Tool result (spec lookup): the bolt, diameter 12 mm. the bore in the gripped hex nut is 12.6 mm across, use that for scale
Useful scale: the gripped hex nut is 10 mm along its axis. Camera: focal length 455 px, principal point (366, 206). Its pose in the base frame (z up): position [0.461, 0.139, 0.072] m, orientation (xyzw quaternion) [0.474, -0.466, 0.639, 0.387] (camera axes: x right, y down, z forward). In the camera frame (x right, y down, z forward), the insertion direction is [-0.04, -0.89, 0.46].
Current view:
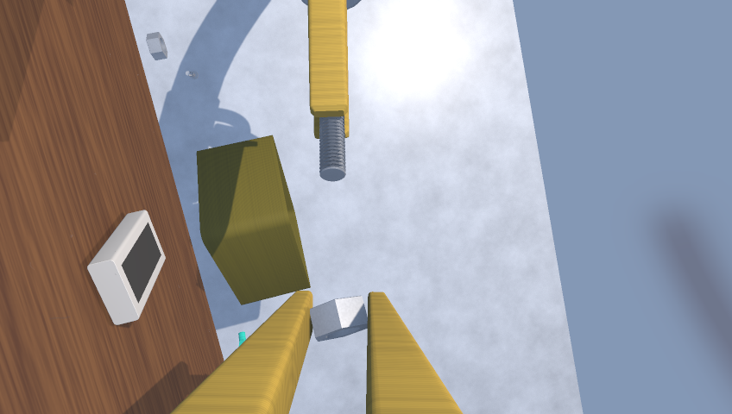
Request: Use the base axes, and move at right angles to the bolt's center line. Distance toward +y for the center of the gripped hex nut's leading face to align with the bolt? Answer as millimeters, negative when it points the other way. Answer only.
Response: -9
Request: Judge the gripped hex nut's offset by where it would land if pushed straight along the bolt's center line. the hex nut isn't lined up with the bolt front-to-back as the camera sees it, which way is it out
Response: forward, toward the camera
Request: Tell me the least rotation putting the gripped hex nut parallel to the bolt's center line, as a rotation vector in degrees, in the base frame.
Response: [-2, -12, -4]
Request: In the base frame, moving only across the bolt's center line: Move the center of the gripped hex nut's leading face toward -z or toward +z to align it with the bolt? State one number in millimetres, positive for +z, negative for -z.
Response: -1
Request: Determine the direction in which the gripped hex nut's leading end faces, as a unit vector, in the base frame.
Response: [0.99, -0.14, 0.00]
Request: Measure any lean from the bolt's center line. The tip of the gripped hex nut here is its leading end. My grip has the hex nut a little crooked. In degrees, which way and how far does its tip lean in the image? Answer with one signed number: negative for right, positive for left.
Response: 13°
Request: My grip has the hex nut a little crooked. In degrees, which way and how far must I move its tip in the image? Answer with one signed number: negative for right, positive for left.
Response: -13°
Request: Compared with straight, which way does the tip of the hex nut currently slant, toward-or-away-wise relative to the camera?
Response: Toward the camera
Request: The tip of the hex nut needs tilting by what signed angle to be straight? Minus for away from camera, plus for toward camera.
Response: -4°
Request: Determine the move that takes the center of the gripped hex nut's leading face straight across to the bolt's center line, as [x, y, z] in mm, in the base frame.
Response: [-1.6, -8.6, -1.2]
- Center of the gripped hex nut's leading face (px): (336, 305)
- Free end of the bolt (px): (332, 175)
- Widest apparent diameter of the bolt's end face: 26 px
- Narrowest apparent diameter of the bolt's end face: 13 px
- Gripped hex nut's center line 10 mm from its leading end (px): (342, 332)
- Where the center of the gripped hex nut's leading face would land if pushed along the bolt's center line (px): (334, 164)
